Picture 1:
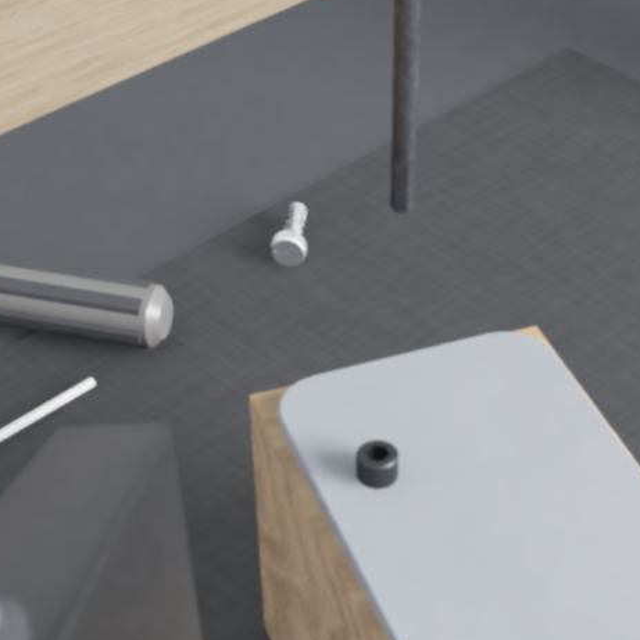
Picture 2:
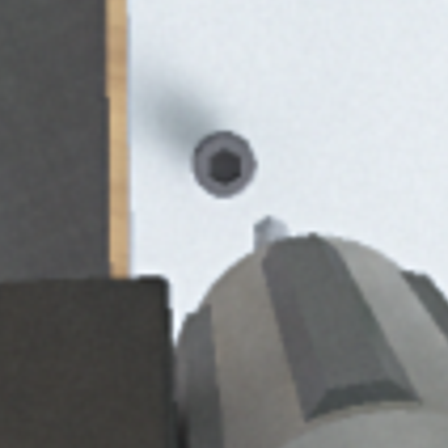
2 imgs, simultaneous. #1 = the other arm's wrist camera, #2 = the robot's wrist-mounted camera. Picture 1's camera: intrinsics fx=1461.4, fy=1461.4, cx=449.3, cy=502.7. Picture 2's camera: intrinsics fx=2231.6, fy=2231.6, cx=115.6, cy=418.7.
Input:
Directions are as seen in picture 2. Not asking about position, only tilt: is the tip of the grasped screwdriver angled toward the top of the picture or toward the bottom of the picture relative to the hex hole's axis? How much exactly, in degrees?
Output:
0.1° down
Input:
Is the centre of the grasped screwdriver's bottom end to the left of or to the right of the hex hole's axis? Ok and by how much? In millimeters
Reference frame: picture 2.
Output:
3 mm right
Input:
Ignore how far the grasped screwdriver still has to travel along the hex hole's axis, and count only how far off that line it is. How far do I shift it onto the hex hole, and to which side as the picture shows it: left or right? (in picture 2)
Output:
3 mm to the left
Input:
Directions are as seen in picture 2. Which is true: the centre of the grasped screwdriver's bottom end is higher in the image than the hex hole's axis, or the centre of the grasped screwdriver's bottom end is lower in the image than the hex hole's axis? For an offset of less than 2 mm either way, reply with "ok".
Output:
ok
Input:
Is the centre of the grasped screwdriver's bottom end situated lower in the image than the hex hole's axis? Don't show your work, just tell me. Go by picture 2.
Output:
yes
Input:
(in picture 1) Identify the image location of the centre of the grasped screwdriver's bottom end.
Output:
(402, 208)
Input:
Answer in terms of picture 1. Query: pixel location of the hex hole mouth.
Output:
(377, 453)
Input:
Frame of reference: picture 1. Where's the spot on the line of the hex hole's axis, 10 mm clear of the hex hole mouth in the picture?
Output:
(378, 415)
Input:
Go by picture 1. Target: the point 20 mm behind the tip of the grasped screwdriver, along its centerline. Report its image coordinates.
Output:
(404, 101)
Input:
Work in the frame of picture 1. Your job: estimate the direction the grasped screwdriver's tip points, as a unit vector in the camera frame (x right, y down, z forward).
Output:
[-0.04, 0.70, 0.71]
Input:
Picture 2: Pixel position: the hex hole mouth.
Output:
(224, 166)
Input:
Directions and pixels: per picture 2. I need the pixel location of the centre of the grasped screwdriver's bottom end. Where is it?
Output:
(269, 233)
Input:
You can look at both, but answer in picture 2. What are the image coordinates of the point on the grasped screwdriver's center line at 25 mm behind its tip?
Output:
(280, 266)
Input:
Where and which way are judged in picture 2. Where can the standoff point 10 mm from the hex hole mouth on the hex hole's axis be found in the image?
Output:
(227, 174)
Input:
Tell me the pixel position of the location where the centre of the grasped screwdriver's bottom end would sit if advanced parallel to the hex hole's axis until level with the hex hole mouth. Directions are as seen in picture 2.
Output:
(248, 177)
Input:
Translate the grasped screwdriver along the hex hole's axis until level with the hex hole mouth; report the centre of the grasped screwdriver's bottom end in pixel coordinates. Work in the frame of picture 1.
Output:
(394, 454)
